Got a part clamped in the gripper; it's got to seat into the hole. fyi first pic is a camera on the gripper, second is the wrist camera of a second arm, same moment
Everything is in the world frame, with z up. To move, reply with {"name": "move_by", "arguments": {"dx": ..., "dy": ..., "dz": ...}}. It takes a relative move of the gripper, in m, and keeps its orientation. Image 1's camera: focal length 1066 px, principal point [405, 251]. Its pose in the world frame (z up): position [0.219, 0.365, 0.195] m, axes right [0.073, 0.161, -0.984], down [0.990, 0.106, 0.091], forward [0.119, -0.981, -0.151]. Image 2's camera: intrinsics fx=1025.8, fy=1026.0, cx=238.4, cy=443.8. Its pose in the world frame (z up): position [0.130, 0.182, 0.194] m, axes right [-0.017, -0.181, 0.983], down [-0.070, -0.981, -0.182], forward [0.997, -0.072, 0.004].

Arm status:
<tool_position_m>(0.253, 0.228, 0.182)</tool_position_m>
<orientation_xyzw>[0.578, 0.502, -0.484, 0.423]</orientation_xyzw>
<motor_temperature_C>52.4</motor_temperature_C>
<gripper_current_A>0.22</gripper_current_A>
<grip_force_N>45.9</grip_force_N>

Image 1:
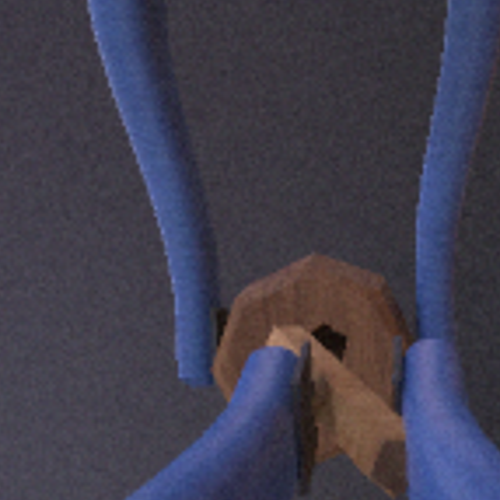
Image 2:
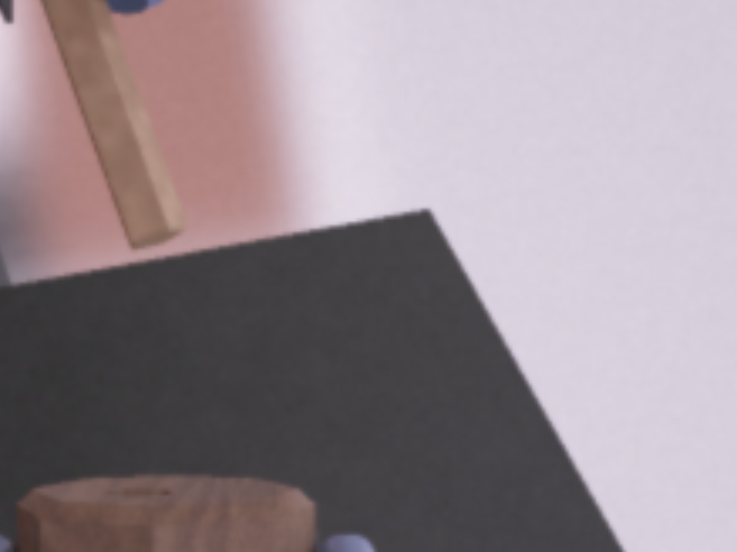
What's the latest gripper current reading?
0.22 A
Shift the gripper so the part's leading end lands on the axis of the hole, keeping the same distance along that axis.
{"name": "move_by", "arguments": {"dx": 0.007, "dy": 0.001, "dz": -0.003}}
